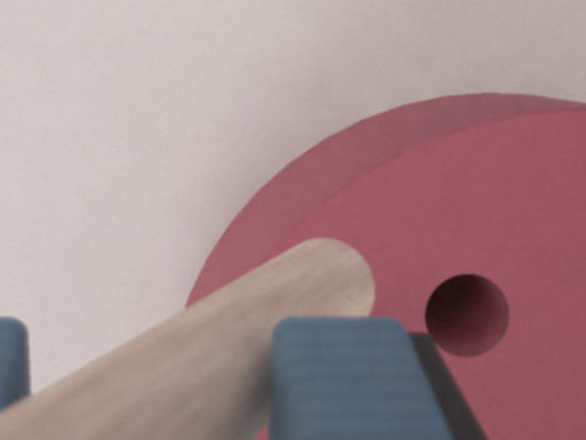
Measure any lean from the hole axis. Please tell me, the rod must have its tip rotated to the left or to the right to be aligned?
To the left.
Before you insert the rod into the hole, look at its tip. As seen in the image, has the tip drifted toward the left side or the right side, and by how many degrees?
The right side, 21.7 degrees
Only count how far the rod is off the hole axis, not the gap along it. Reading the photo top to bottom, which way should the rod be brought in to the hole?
Toward the bottom
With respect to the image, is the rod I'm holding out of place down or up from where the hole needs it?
up
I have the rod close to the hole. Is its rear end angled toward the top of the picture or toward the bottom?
Top
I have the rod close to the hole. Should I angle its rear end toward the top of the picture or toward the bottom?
Bottom
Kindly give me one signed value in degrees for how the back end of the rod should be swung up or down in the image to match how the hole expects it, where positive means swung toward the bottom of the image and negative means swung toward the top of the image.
+2.2°
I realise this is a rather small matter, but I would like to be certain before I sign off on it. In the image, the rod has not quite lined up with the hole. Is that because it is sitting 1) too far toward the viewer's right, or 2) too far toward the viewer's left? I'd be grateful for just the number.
2
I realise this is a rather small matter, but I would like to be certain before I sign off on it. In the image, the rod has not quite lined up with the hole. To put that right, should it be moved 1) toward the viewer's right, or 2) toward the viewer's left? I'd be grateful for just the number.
1
